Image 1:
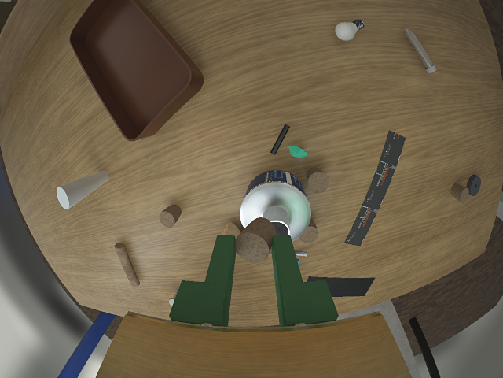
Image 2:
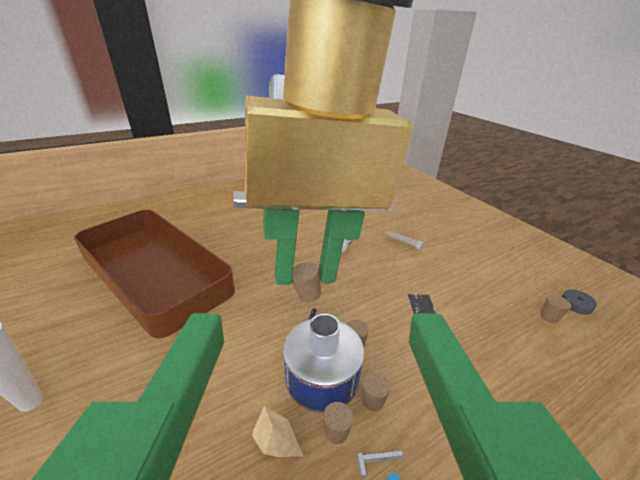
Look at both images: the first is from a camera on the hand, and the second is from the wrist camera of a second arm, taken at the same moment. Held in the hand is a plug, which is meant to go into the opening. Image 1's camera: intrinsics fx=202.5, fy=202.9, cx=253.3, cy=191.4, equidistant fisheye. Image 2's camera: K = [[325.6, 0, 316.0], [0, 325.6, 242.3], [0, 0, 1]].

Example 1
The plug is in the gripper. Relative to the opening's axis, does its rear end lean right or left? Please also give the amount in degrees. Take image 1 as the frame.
Left, 12°

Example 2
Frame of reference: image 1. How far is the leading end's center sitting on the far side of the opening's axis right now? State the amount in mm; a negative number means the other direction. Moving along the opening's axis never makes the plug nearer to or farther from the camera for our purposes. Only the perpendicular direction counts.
-17.2

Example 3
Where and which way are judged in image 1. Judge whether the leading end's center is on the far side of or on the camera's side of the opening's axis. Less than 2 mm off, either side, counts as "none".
Camera's side
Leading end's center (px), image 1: [262, 229]
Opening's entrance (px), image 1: [275, 232]
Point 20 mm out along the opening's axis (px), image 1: [274, 246]
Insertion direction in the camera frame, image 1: [0.11, -0.37, 0.92]
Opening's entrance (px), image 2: [324, 324]
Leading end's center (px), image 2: [310, 294]
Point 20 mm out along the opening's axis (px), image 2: [325, 308]
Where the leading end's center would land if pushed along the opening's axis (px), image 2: [309, 311]
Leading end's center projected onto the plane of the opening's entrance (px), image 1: [264, 215]
